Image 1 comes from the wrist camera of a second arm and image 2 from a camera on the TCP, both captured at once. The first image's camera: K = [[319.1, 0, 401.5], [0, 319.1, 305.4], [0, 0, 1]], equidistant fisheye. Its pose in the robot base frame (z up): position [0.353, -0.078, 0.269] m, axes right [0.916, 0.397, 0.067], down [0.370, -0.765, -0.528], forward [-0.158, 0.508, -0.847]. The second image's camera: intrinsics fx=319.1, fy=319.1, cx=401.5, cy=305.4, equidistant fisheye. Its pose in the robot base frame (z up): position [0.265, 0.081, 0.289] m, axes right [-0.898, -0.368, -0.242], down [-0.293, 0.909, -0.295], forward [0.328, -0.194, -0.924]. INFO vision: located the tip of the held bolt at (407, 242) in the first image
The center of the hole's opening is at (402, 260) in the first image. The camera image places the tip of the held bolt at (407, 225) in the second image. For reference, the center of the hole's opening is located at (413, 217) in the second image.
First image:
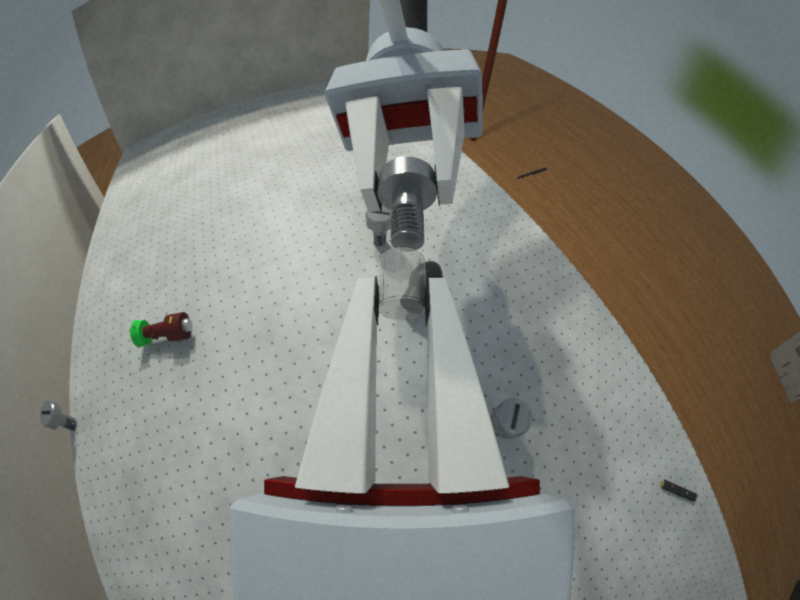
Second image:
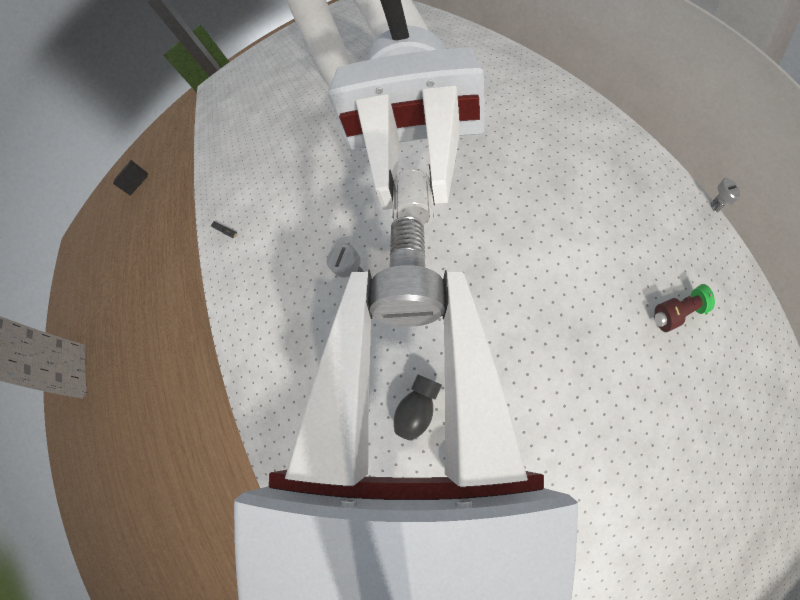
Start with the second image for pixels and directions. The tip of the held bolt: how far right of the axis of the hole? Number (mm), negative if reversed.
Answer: -2.8
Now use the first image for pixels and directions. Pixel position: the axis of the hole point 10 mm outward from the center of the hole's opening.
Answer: (402, 242)
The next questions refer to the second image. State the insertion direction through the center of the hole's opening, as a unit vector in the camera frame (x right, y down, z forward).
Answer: [0.00, -0.91, 0.41]
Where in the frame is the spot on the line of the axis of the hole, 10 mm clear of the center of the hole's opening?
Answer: (413, 233)
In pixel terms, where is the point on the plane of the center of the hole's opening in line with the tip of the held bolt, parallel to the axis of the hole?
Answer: (407, 213)
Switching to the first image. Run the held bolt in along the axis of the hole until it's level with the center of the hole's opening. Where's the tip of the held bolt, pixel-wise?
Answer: (407, 256)
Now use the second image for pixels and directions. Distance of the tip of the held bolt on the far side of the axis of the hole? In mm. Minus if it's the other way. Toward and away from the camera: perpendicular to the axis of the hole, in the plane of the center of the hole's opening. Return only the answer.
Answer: -2.6
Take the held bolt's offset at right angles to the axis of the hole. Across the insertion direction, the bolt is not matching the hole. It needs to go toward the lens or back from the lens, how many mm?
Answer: Back from the lens, 2.6 mm.
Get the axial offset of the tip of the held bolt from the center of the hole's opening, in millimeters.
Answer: 7.6 mm
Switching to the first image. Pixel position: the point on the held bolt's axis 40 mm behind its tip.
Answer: (407, 182)
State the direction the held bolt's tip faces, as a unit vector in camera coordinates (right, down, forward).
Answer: [-0.01, 0.90, -0.43]
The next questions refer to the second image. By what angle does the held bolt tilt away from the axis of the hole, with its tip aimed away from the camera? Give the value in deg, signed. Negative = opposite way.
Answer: 0
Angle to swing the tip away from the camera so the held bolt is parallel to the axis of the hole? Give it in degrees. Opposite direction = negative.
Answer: 0
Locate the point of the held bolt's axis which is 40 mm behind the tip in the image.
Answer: (407, 302)
